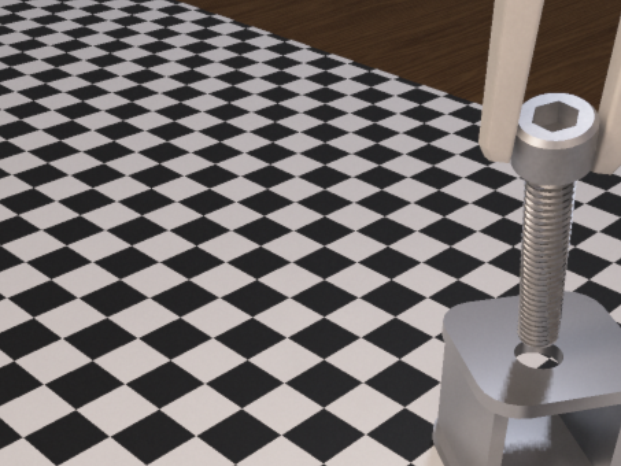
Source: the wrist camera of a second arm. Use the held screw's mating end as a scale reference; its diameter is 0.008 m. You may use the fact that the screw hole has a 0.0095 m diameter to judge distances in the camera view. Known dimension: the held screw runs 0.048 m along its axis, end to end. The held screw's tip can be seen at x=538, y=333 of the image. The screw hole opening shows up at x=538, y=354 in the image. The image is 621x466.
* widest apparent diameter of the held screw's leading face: 41 px
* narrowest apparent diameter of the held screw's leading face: 31 px
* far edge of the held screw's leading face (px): x=540, y=317
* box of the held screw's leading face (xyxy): [517, 317, 559, 349]
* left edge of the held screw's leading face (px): x=517, y=330
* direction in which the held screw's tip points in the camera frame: [0.10, 0.56, 0.82]
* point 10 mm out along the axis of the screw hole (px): x=546, y=310
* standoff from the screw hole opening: 5.1 mm
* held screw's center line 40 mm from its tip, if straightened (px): x=575, y=123
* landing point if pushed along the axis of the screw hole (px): x=534, y=355

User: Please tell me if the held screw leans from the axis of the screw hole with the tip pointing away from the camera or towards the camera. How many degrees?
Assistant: away, 16°

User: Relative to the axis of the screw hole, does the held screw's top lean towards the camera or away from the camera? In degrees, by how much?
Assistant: towards, 16°

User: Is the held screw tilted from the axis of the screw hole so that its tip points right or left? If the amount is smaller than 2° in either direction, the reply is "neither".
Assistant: right
